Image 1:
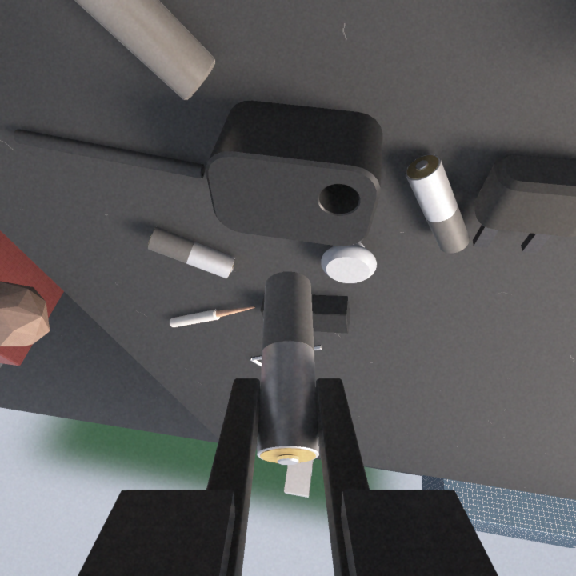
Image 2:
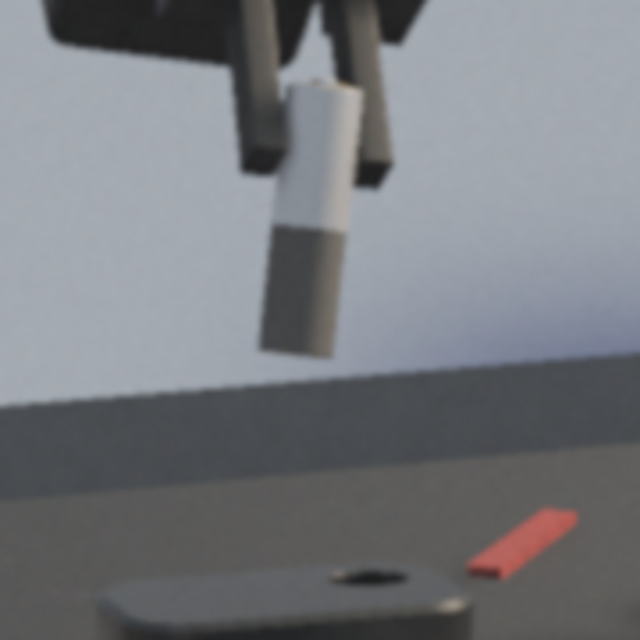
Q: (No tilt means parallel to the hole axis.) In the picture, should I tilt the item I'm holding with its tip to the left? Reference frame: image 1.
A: No

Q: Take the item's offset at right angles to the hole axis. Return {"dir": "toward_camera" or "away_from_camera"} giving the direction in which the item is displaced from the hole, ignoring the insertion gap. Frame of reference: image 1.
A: {"dir": "toward_camera"}

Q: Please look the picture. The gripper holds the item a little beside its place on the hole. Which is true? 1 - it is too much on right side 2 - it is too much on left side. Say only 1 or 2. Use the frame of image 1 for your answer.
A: 2

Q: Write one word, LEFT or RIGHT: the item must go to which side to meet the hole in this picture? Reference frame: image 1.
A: RIGHT

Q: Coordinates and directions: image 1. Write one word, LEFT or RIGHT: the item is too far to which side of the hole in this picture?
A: LEFT

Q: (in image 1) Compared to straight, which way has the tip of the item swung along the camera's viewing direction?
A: Away from the camera
